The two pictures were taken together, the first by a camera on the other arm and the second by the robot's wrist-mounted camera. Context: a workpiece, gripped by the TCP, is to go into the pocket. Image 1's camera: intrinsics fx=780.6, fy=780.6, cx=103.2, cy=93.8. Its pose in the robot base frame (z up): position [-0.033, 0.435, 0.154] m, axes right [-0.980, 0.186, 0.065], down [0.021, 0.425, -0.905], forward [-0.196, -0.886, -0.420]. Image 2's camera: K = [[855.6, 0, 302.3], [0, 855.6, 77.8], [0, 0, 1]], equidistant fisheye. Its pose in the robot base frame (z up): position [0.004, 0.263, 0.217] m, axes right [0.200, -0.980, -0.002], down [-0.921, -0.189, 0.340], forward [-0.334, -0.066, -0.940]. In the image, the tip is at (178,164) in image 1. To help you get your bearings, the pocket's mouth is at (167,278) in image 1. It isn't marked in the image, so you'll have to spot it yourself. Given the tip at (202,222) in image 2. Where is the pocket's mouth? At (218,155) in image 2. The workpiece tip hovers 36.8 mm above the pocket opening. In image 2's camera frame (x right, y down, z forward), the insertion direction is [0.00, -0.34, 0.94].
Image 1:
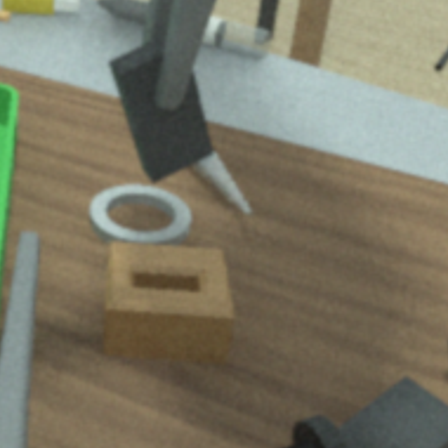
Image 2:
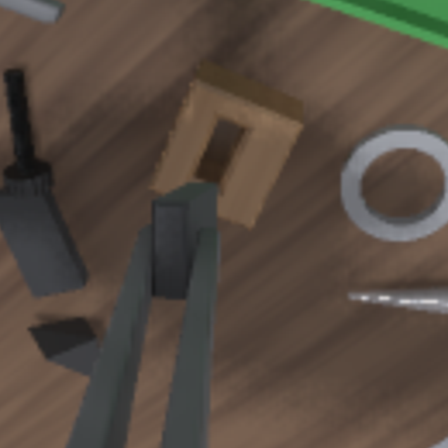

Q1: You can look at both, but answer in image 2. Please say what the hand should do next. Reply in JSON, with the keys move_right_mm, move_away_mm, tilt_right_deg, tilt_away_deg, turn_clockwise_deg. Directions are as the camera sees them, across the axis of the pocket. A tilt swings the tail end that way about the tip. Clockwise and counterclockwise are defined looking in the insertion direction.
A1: {"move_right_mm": 0.3, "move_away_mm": 0.8, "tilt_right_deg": 8, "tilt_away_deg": 20, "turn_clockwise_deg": 23}
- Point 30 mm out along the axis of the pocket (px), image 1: (178,186)
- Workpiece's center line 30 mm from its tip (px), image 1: (152,72)
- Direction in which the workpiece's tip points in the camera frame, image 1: [0.26, 0.78, 0.57]
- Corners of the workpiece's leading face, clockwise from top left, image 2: (192,185), (214,186), (213,259), (190,258)
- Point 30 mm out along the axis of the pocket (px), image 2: (206,211)
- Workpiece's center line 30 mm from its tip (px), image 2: (175,245)
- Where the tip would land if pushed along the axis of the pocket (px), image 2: (218,152)
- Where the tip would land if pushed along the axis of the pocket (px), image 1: (164,278)
